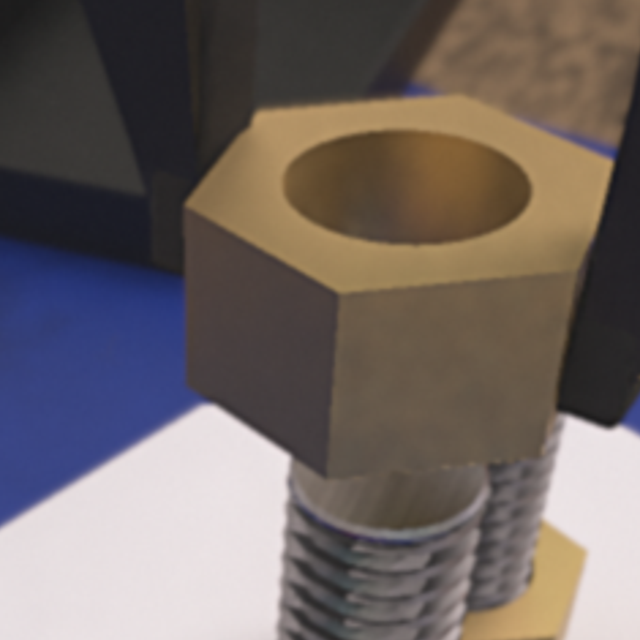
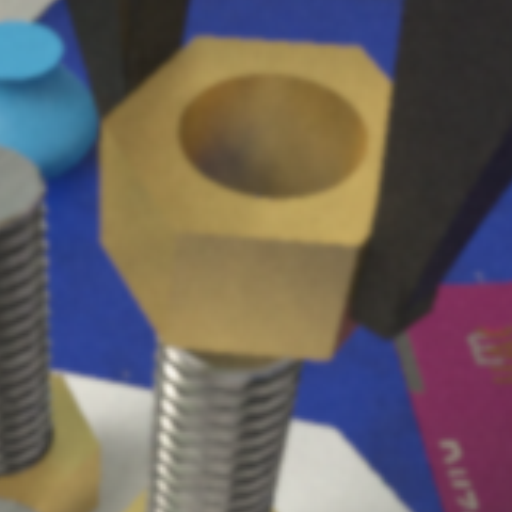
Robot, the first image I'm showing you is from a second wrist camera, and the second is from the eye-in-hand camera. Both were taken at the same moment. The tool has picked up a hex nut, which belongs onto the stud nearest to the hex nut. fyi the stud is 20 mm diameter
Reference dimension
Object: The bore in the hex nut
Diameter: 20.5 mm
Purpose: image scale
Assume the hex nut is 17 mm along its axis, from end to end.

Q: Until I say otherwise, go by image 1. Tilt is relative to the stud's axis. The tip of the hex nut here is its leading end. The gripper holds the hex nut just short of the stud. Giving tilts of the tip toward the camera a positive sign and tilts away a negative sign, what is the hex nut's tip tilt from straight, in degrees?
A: +3°
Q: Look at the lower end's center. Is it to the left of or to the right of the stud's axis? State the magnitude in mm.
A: left, 1.3 mm
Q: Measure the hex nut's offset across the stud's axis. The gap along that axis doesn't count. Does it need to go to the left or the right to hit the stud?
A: right
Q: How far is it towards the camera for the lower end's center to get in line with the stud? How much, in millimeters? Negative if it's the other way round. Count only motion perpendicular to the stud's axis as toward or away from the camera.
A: 0.3
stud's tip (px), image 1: (389, 468)
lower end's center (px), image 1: (387, 369)
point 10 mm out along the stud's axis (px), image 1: (400, 378)
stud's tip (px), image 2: (235, 318)
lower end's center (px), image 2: (253, 255)
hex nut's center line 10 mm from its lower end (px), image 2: (264, 187)
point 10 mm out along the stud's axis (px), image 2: (243, 255)
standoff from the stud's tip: 10.6 mm
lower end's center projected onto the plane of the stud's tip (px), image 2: (243, 323)
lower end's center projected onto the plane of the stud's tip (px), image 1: (375, 464)
